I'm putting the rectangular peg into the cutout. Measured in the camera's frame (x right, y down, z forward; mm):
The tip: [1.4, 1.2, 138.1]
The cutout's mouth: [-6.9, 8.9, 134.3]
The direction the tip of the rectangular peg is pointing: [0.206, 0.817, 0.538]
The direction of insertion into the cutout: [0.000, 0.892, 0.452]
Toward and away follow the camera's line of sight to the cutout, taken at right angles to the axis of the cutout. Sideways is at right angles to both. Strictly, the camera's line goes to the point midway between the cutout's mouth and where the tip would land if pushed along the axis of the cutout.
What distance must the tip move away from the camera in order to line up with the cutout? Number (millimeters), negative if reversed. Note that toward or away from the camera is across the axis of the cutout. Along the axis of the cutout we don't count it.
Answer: -7
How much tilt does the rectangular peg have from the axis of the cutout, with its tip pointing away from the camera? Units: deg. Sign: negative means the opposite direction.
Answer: 6
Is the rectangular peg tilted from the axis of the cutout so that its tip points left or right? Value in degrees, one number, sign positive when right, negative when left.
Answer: 12
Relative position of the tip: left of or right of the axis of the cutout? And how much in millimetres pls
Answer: 9 mm right
